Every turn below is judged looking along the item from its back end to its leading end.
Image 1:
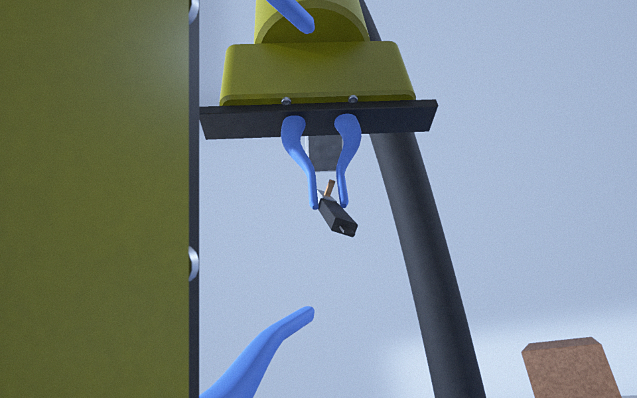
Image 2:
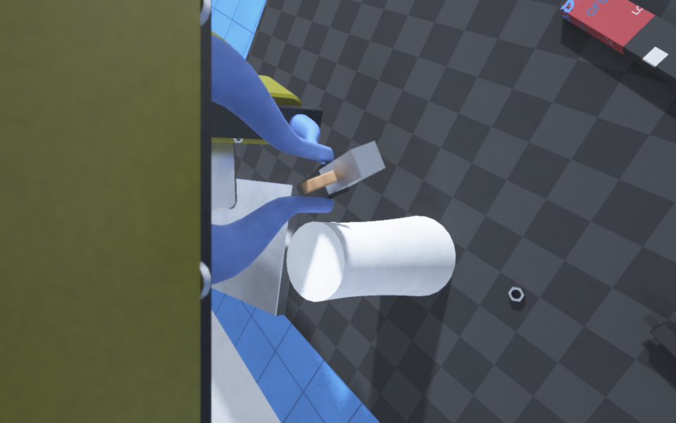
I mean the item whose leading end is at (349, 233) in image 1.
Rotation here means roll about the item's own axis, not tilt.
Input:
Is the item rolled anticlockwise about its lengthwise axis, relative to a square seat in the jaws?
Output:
Yes
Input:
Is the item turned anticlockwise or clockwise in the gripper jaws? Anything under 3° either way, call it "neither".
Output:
Anticlockwise
